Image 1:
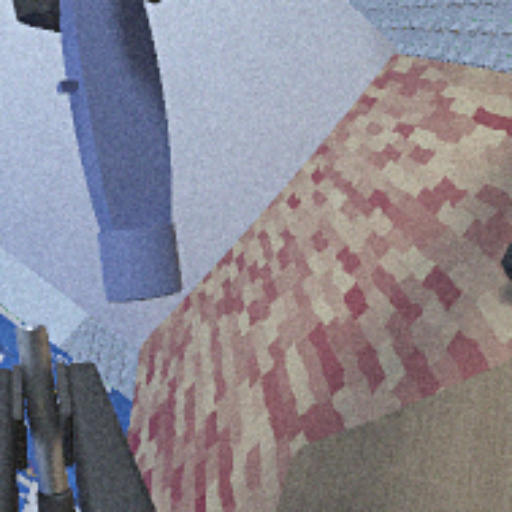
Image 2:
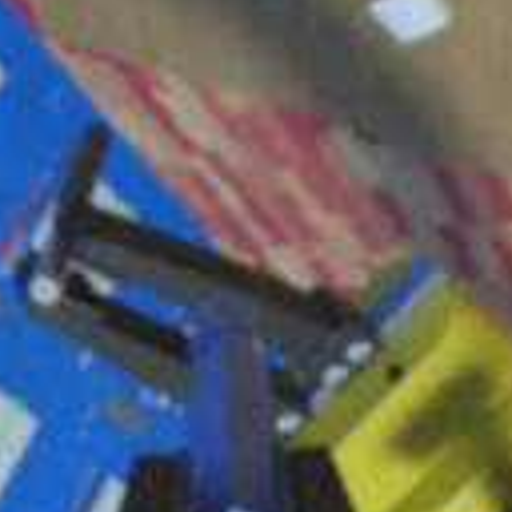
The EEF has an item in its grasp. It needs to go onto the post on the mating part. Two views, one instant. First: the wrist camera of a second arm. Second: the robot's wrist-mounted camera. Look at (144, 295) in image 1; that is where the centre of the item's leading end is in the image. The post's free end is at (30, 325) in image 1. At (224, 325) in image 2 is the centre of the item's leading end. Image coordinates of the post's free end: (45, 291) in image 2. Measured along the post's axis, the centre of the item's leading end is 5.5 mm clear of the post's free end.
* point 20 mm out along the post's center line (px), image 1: (16, 222)
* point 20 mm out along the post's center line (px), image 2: (27, 347)
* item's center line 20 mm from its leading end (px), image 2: (227, 387)
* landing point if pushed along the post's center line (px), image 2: (223, 310)
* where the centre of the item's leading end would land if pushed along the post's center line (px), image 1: (149, 331)

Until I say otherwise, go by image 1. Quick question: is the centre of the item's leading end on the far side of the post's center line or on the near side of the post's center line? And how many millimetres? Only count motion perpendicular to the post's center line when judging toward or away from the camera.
near side, 26.0 mm

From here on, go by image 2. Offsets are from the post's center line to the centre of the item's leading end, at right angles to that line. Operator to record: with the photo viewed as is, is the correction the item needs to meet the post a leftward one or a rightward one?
Leftward

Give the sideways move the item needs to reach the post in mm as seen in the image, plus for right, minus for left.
-32.6 mm
